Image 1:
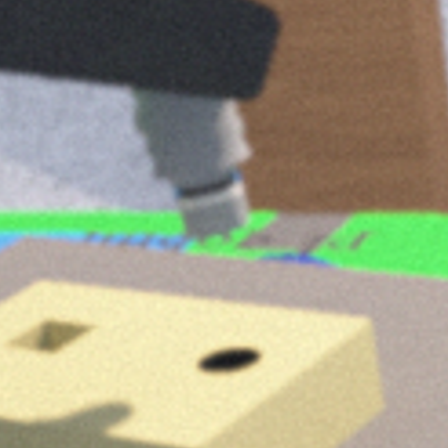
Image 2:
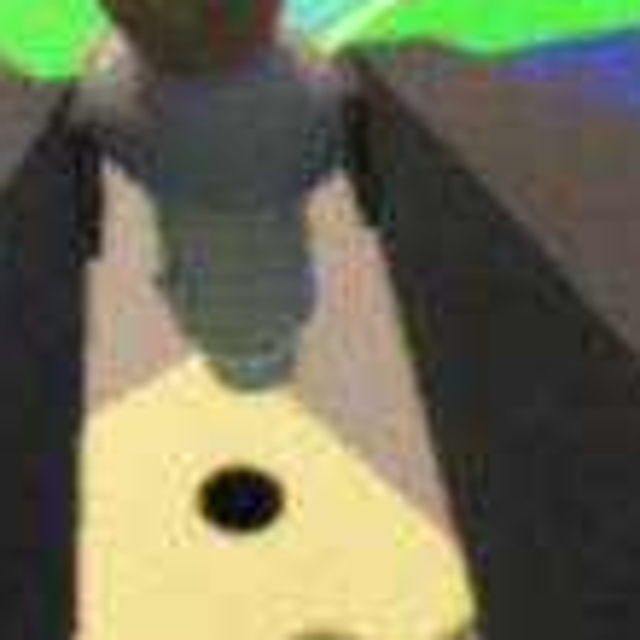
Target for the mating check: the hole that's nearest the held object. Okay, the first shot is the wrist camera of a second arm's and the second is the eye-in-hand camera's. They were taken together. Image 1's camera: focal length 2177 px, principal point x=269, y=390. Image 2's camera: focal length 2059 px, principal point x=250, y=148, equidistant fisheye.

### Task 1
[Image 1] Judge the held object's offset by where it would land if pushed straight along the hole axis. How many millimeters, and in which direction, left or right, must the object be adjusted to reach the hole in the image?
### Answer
1.3 mm, left
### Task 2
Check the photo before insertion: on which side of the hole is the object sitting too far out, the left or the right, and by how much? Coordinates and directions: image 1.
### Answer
The right, 1.3 mm
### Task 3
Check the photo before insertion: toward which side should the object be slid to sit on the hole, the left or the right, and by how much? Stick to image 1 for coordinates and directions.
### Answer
The left, 1.3 mm
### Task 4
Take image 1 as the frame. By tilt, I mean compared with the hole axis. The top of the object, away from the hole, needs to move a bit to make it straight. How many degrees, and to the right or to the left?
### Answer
5° to the right
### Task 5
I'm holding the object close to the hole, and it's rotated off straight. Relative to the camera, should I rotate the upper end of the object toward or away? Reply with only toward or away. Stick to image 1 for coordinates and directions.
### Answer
toward
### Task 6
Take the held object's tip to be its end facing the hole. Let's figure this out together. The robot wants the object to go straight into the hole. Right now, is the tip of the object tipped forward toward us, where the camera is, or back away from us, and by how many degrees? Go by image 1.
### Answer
Forward toward us, 6 degrees.
